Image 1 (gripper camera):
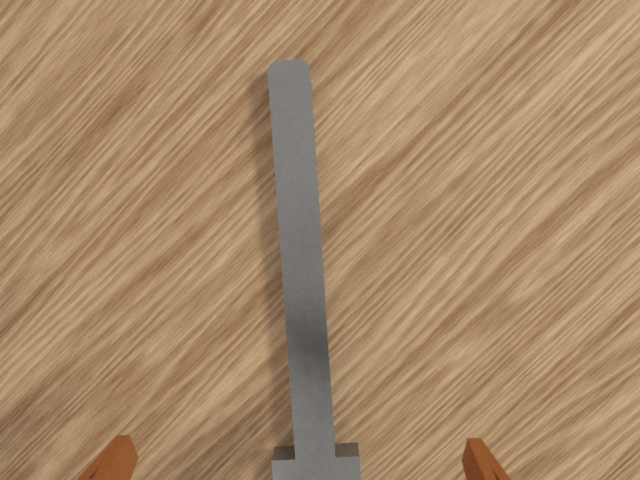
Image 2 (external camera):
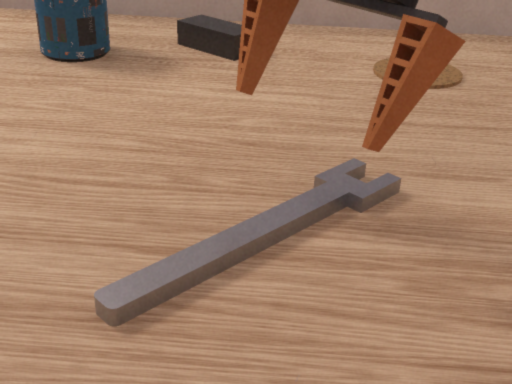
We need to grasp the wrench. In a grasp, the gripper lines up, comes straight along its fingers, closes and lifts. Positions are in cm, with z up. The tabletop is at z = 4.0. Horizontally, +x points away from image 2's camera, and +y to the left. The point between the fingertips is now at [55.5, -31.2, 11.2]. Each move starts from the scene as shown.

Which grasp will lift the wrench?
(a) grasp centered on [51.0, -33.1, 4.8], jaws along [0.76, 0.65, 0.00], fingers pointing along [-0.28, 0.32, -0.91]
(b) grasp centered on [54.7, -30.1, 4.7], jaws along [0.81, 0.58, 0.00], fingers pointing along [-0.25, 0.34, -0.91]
(b)

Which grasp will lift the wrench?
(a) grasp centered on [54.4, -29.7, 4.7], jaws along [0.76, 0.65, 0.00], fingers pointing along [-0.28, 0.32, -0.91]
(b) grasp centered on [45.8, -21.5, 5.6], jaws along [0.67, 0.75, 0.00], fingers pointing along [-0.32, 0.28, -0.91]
(a)

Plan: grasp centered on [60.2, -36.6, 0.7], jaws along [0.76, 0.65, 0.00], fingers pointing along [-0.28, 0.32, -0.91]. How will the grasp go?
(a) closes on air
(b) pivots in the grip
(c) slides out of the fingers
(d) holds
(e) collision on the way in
e

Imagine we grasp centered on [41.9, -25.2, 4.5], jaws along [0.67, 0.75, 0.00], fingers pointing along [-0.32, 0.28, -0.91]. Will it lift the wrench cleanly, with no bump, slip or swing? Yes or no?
No

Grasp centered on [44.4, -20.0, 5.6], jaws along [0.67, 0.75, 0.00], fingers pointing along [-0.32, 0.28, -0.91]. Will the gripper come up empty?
Yes
